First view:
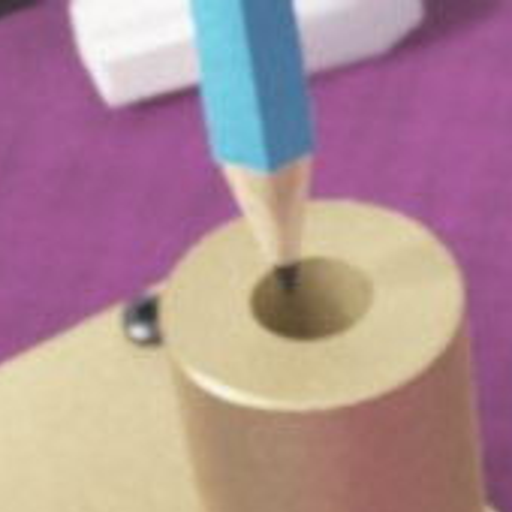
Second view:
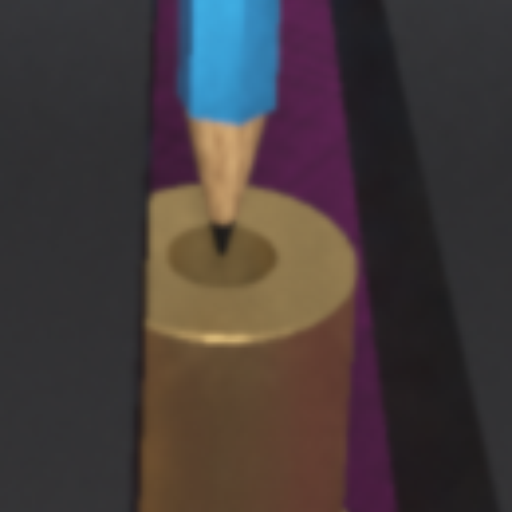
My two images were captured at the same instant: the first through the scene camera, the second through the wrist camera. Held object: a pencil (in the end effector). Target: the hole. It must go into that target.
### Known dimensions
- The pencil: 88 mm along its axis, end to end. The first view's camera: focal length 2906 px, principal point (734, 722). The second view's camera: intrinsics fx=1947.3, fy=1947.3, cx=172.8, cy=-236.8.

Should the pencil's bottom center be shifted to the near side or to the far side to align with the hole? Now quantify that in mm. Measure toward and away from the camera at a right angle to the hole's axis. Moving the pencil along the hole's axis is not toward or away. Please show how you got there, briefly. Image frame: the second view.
The second view: bottom at (221, 252), hole at (221, 255)
The first view: bottom at (289, 290), hole at (311, 298)
Let g be the gap along the axis, d the offset away from the second view's camera, and s the offset to the right in the second view
s ≈ 0.0 mm
In the second view it looks 0.2 mm out along the axis: 0.83 g + 0.56 d = 0.2
In the first view it looks -1.6 mm across the axis (right is positive): 0.98 d + 0.2 s = -1.6
Solving: g = 1.3 mm, d = -1.6 mm
Answer: Far side, 1.6 mm
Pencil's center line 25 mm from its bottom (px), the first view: (246, 25)
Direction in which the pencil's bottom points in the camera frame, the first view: [0.00, 0.63, 0.77]
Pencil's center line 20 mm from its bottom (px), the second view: (227, 47)
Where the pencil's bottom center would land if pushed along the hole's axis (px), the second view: (221, 266)
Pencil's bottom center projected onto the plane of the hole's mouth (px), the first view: (291, 303)
